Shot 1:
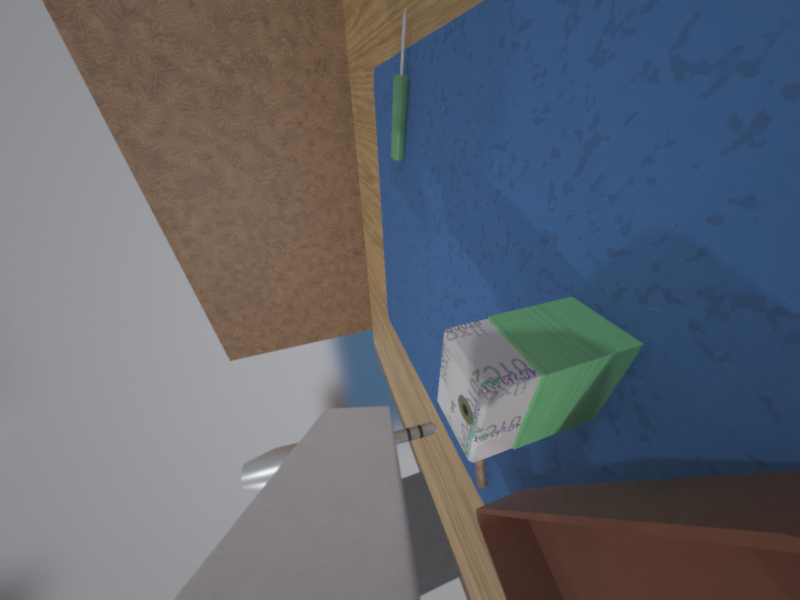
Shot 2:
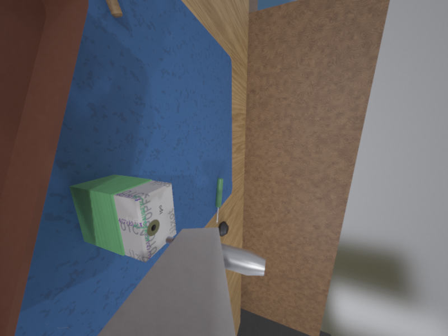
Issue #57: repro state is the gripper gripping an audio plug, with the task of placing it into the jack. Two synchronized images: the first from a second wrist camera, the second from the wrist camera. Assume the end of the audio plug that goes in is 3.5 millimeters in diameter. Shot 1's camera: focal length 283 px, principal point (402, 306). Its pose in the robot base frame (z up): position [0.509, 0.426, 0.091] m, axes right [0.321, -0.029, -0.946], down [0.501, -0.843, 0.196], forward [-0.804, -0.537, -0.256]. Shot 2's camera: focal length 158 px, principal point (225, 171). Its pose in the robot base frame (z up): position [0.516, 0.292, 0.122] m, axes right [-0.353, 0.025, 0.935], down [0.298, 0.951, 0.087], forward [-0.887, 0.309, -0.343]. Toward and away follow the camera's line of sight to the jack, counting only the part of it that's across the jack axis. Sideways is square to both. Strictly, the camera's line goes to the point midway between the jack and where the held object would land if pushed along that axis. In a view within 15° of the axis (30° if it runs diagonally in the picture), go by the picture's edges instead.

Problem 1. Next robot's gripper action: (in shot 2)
Swing the audio plug's tail end 3° toward the viewer, pivoting on its tip. Move the audio plug 3.8 mm toward the top of the picture and 1.2 mm away from the viewer. Then push it straight in.
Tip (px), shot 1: (434, 427)
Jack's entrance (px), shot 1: (465, 409)
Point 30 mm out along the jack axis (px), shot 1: (373, 439)
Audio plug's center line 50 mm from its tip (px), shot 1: (247, 476)
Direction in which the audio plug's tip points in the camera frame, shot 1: [0.96, -0.14, 0.25]
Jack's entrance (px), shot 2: (153, 227)
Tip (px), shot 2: (167, 239)
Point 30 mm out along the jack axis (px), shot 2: (199, 240)
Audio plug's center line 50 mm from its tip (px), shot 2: (263, 266)
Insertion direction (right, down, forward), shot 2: [-0.94, -0.09, 0.34]
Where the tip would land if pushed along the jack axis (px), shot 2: (149, 234)
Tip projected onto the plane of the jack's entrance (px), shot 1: (471, 415)
